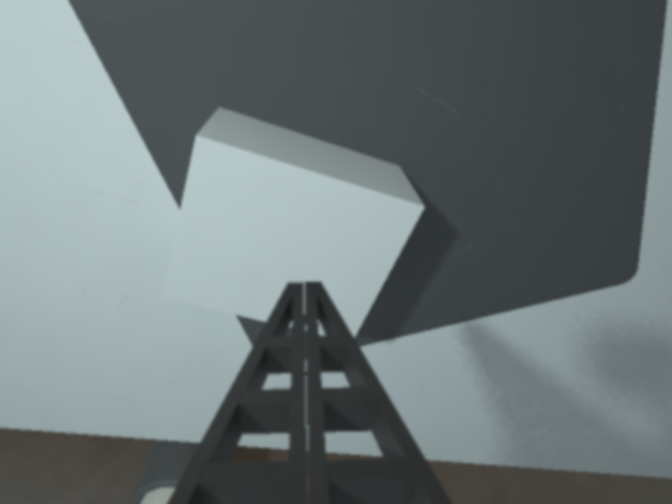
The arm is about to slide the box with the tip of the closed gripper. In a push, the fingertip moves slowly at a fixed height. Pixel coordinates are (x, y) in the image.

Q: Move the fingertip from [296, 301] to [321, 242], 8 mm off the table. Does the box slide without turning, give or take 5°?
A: No

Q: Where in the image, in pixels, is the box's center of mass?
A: [287, 227]

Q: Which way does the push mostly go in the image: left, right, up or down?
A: up
